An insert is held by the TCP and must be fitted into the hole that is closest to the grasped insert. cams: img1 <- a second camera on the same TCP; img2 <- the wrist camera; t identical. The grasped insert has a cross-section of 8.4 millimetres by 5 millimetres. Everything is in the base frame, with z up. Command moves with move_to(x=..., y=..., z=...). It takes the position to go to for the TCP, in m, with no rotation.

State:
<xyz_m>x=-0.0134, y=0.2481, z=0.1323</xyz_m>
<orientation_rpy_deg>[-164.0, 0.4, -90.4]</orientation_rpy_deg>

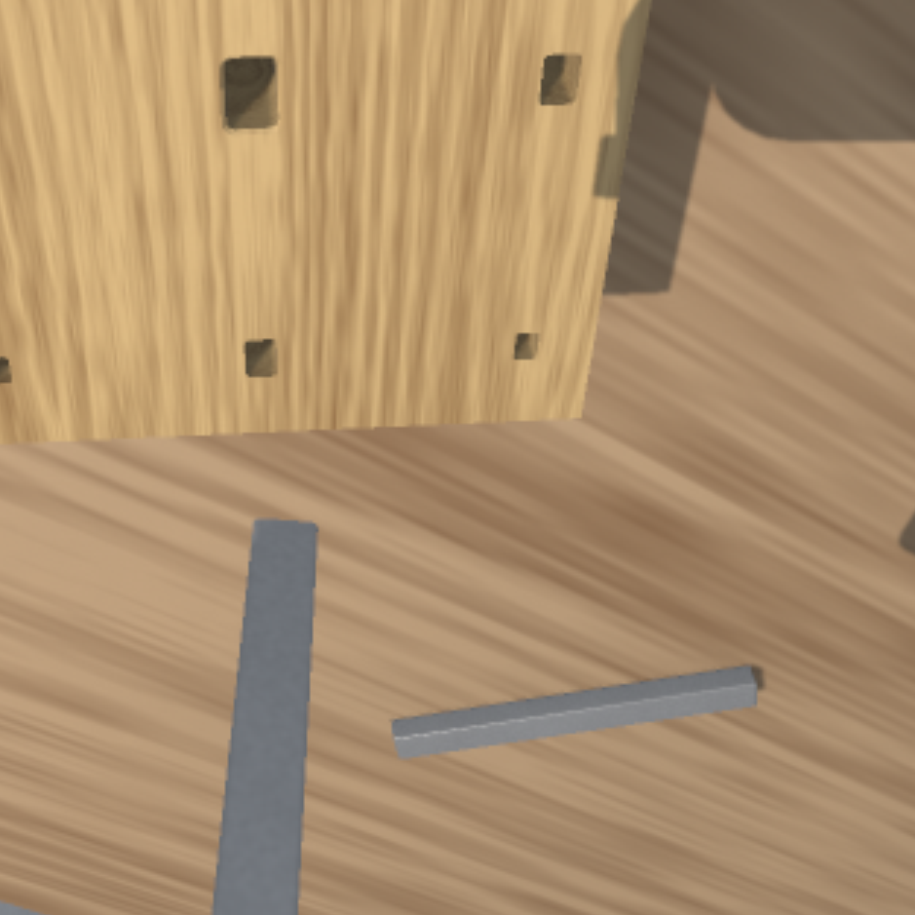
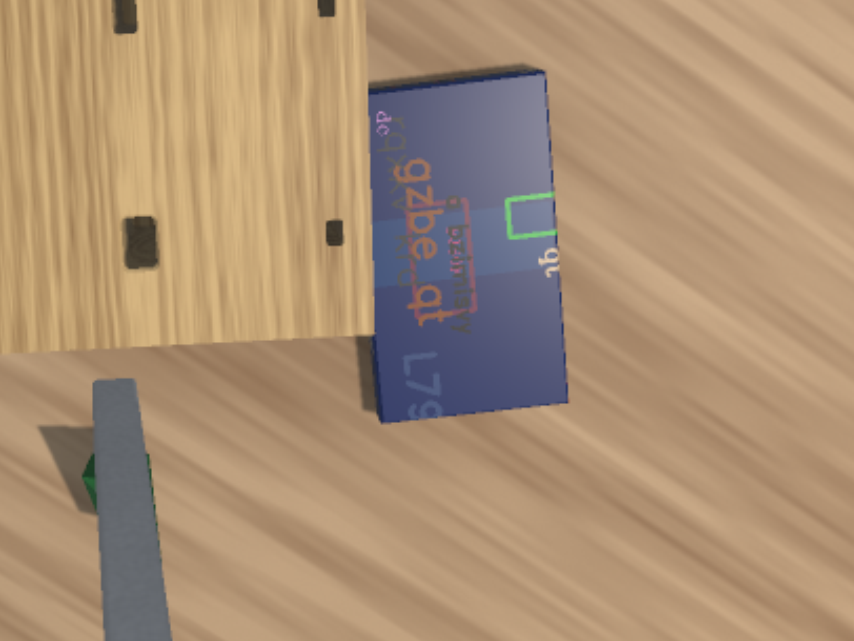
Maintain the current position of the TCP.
move_to(x=-0.0134, y=0.2481, z=0.1323)

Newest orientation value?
[-164.0, 0.4, -90.4]
